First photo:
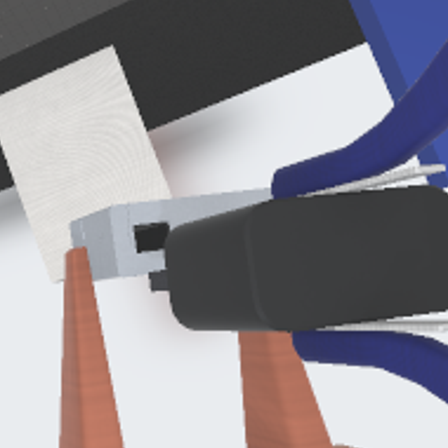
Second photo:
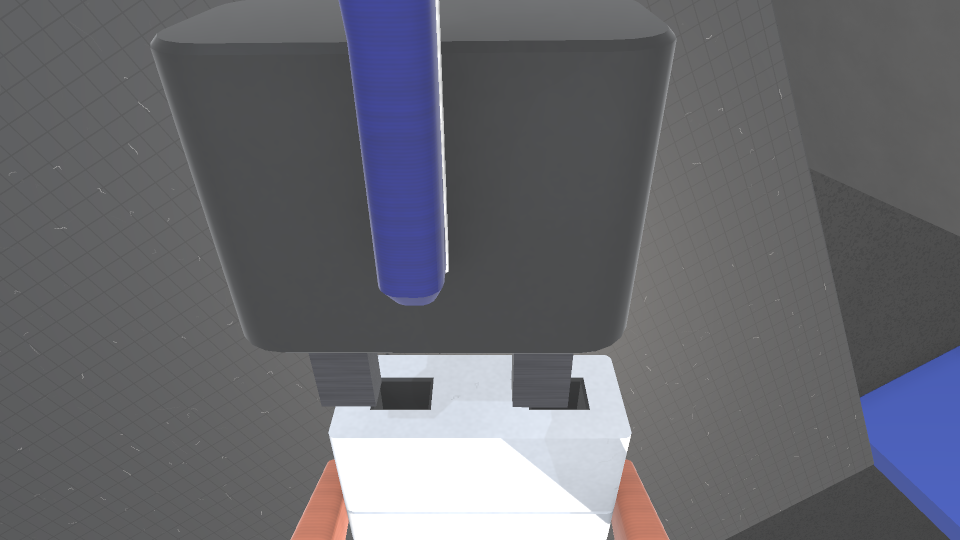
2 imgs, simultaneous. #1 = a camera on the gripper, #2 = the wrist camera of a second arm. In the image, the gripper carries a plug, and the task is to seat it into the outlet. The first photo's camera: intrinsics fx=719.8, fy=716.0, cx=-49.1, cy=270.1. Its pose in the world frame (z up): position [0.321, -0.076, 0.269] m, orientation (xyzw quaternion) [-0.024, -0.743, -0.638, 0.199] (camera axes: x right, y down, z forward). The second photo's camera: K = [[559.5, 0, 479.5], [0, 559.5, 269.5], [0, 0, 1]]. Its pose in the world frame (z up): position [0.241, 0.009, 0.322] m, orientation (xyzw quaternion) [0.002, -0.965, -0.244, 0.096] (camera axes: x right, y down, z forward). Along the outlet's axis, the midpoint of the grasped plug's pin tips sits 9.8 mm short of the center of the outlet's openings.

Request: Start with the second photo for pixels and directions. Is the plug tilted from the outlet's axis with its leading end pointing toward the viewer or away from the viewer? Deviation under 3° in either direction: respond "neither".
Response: neither
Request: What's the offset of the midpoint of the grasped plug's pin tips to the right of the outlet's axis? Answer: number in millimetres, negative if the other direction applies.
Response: -4
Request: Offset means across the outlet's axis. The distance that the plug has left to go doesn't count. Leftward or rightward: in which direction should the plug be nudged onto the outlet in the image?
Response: Rightward
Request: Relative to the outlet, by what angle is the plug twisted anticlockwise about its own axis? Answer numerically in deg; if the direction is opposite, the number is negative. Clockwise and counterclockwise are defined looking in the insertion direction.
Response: -1
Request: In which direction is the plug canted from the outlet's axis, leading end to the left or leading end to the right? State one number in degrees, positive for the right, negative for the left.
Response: 1
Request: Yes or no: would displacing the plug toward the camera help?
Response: No
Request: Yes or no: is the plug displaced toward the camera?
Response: Yes
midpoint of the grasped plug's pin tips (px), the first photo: (212, 274)
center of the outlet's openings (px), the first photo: (198, 231)
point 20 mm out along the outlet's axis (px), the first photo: (253, 218)
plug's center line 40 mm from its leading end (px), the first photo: (353, 257)
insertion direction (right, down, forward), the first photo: [-0.18, 0.07, 0.98]
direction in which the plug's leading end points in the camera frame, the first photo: [-0.17, 0.07, 0.98]
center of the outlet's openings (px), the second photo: (479, 393)
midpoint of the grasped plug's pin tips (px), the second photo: (445, 396)
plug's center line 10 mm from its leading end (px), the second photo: (441, 332)
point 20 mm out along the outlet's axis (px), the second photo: (479, 278)
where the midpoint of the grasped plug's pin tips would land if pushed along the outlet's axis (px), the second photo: (448, 449)
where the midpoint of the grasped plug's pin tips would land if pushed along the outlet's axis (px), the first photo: (188, 277)
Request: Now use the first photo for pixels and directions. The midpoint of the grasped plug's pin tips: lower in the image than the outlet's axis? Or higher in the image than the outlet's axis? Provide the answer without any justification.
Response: lower
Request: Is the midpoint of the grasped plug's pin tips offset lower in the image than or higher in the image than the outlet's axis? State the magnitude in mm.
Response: lower, 10 mm
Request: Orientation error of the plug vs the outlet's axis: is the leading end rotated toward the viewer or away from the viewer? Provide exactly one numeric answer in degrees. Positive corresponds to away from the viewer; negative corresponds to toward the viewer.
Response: 1
